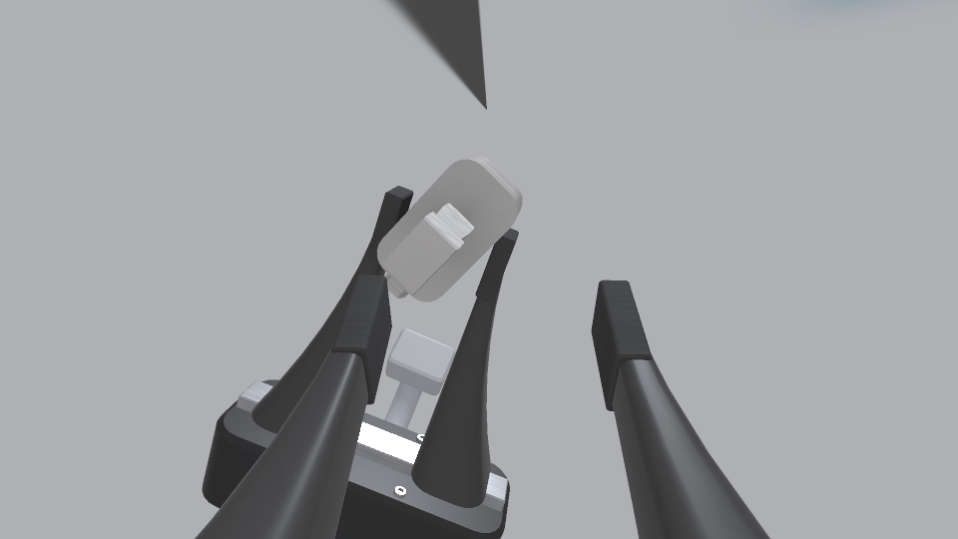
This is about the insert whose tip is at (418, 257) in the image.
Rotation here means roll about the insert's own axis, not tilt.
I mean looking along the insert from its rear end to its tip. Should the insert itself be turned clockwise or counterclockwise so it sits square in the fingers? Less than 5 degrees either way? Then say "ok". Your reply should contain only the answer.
Clockwise

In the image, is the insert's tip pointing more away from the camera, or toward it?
Toward

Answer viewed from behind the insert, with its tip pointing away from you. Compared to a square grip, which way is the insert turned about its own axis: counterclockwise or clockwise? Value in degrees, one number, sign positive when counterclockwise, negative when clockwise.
24

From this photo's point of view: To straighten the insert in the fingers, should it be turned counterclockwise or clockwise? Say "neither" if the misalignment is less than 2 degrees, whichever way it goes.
Counterclockwise

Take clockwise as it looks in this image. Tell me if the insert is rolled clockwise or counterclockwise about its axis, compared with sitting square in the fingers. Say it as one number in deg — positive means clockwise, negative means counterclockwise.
24
